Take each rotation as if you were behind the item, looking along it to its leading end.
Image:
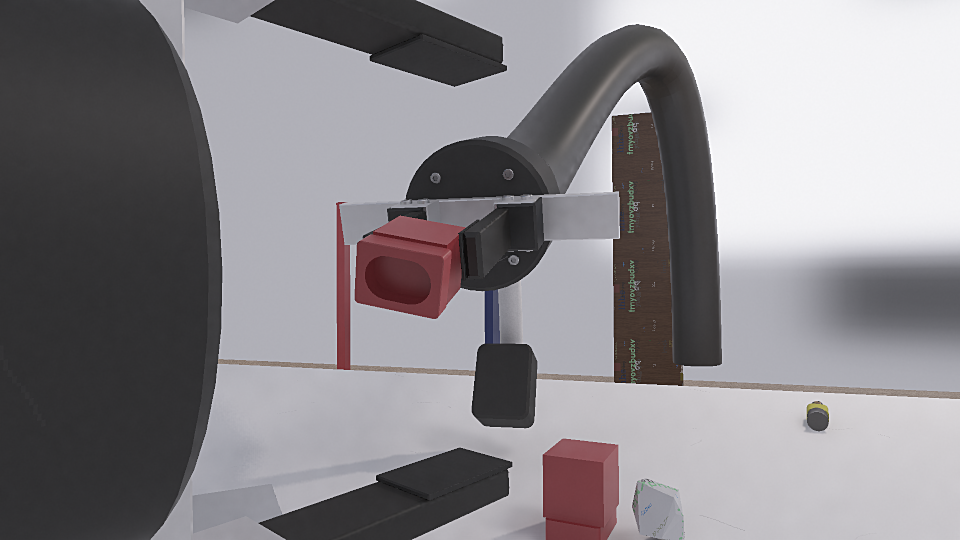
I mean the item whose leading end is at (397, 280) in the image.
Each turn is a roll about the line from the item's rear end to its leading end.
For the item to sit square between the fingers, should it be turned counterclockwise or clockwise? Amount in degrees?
11.8 degrees clockwise
